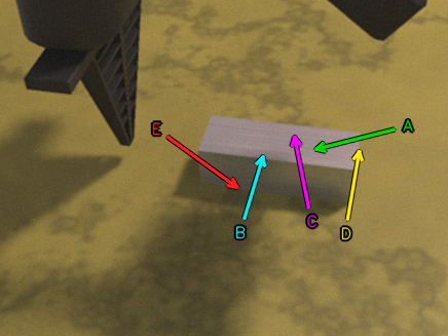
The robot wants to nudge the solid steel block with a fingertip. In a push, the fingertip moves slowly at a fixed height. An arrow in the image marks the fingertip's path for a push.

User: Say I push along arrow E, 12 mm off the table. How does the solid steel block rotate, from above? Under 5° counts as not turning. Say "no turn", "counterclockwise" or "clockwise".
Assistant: counterclockwise
